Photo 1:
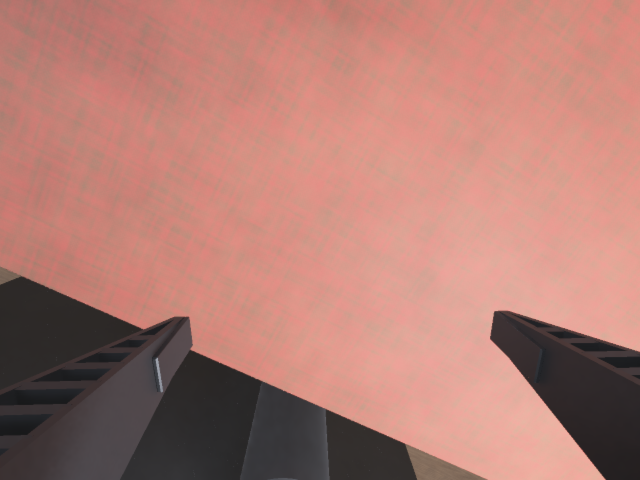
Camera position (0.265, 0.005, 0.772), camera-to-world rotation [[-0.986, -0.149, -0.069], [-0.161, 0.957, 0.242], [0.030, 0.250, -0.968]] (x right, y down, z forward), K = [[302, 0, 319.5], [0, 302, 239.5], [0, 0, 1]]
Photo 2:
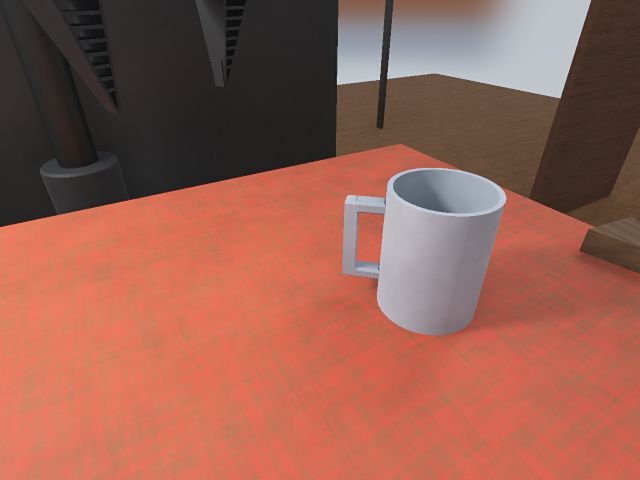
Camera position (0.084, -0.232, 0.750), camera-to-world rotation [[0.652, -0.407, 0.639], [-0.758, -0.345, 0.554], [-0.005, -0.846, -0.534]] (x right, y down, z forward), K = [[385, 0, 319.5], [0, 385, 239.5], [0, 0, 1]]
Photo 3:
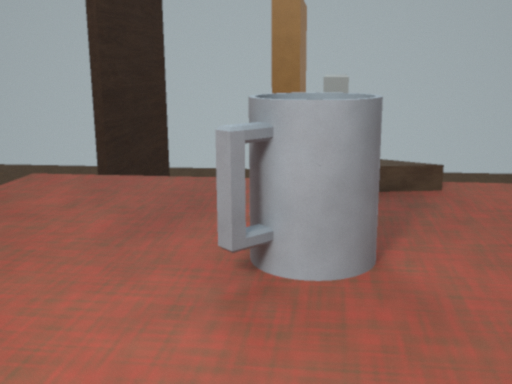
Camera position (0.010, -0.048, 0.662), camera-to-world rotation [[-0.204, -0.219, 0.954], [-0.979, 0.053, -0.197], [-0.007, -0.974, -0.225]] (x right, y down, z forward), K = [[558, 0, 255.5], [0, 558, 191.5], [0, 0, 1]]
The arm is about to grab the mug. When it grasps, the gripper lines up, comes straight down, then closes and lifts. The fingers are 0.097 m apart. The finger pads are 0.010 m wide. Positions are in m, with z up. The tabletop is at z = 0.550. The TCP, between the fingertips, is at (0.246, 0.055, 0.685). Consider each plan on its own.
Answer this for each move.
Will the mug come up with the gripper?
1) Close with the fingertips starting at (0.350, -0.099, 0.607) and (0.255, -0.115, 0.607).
Yes
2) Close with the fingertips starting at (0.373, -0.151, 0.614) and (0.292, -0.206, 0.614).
No
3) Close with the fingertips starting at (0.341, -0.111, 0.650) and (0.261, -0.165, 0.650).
No
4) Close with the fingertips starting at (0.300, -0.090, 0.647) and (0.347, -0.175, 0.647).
No
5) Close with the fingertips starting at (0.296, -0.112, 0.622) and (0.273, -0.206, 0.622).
No
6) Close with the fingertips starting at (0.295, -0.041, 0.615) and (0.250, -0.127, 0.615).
No
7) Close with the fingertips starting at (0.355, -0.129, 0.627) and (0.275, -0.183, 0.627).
Yes
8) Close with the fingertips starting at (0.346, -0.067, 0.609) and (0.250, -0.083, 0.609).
No
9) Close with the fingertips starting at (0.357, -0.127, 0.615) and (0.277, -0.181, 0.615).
Yes
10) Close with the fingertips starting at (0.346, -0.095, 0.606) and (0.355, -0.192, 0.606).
No
